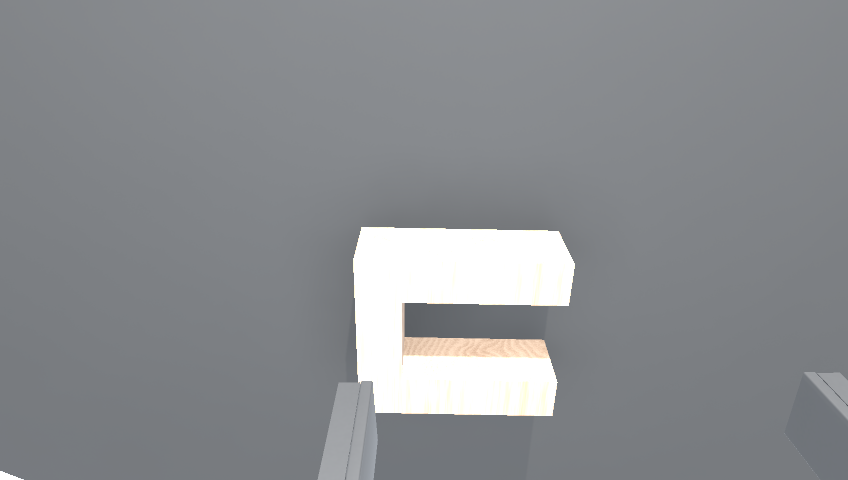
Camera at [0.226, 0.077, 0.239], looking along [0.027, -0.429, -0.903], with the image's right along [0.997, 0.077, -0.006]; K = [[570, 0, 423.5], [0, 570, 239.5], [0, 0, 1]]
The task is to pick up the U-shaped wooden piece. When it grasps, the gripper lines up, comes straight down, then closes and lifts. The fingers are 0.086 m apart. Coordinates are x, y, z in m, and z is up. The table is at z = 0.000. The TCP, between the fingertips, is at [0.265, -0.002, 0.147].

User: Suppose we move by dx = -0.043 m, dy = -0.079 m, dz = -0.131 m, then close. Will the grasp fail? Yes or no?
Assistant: No

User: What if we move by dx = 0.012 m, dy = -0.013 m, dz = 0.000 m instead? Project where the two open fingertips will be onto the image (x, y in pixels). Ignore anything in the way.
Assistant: [425, 459] and [823, 452]

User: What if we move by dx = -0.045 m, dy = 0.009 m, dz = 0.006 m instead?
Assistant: [139, 382] and [592, 373]

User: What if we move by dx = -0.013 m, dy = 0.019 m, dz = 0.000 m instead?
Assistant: [310, 328] and [759, 318]

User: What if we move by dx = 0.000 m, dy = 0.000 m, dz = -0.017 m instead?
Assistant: [381, 359] and [749, 351]

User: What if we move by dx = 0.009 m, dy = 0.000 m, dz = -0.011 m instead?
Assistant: [418, 379] and [803, 372]

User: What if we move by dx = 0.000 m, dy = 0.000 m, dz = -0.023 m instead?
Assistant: [383, 343] and [736, 336]

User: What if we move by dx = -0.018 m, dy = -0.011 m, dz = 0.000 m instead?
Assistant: [290, 442] and [692, 435]
